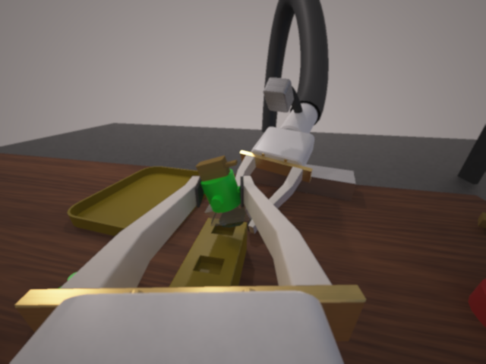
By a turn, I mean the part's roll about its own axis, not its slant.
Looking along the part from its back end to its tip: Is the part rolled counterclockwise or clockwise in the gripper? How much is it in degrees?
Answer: 11° clockwise
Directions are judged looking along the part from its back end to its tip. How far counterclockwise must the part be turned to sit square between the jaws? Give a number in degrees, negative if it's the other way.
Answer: 11
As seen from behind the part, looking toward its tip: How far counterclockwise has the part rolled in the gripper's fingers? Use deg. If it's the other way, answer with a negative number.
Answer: -11
